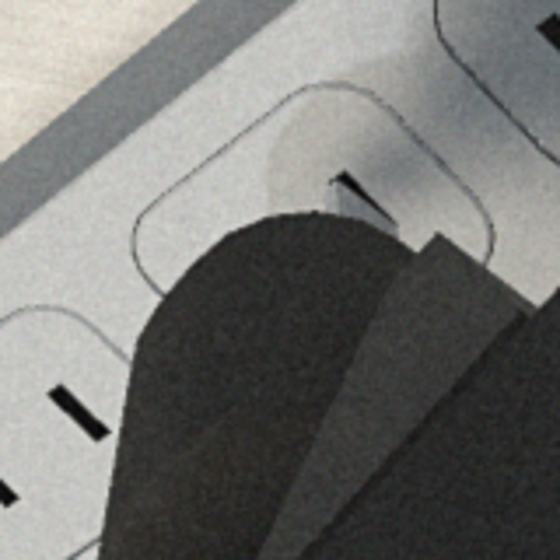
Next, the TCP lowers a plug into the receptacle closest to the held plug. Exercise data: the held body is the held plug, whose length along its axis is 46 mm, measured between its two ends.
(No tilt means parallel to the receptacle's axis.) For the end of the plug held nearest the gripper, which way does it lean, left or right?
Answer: right
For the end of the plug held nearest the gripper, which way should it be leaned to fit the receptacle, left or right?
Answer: left
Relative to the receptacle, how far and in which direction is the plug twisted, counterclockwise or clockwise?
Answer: It's twisted 9° counterclockwise.
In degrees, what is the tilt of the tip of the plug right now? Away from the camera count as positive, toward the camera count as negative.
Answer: +10°
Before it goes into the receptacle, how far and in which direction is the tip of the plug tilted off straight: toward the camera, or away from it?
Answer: 10° away from the camera
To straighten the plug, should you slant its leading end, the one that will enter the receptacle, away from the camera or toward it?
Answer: toward
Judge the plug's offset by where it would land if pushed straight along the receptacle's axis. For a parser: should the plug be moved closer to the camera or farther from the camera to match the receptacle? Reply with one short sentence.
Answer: It should be moved farther from the camera.
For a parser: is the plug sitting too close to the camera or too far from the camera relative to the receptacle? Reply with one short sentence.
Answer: It is too close to the camera.
